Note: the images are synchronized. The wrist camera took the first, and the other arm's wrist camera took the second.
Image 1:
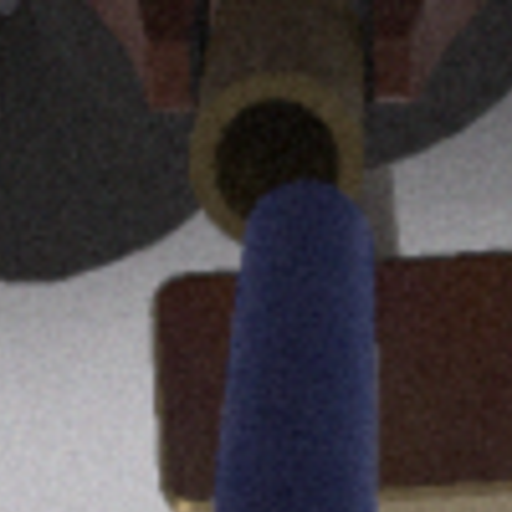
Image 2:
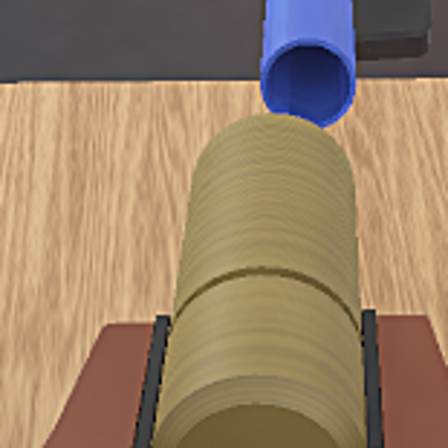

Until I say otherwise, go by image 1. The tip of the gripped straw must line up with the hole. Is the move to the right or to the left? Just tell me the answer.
Left

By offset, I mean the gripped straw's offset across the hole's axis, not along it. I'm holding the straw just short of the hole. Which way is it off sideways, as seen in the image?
Right.
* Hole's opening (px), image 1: (276, 165)
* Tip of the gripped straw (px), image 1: (307, 249)
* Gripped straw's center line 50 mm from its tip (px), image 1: (297, 463)
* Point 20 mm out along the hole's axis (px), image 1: (271, 228)
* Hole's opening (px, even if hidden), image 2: (273, 190)
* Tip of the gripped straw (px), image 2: (308, 85)
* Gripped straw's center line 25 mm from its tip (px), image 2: (309, 10)
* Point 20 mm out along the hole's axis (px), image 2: (277, 111)
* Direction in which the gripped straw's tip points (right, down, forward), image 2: [-0.02, 0.56, -0.83]
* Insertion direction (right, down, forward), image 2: [-0.02, 0.56, -0.83]
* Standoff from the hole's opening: 28.8 mm
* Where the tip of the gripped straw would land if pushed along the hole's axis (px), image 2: (307, 195)
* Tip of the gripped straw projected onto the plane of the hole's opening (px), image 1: (312, 156)

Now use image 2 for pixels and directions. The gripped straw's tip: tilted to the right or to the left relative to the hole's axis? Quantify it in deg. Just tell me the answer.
0 degrees

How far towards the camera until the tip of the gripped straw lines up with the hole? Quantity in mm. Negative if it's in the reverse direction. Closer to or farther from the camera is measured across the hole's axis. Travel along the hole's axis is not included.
0.4
